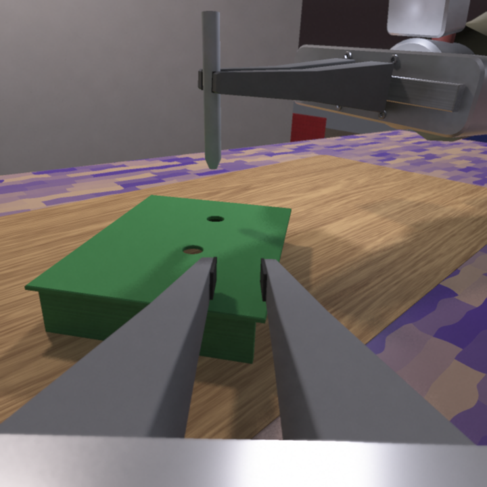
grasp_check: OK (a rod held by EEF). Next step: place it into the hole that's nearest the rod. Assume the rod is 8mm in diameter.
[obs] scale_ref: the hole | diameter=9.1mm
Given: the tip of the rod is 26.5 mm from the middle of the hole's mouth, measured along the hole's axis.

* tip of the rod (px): (213, 168)
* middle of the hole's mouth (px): (215, 218)
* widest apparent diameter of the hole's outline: 17 px
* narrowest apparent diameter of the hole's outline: 6 px
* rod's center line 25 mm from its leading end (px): (212, 115)
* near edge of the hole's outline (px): (215, 221)
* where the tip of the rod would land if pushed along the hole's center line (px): (212, 219)
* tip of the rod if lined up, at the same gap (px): (216, 168)
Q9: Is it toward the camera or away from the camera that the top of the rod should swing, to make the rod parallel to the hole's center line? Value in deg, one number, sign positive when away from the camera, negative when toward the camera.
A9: -2.7
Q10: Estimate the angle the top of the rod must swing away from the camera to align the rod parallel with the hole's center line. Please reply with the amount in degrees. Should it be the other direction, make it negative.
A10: -2.7
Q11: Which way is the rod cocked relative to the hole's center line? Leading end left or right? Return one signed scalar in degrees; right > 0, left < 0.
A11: +1.7
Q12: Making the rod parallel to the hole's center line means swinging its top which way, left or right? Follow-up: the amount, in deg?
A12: 1.7° right
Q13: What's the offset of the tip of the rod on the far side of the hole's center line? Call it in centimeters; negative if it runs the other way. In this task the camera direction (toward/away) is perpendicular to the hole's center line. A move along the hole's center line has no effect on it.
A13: -0.09
